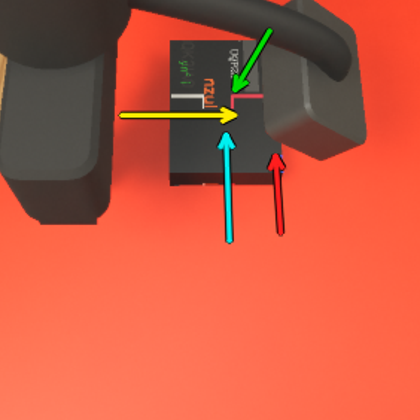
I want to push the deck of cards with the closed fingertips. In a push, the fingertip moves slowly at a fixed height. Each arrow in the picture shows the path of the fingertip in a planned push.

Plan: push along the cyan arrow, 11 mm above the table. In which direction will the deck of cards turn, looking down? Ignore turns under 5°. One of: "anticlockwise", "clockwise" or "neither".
neither
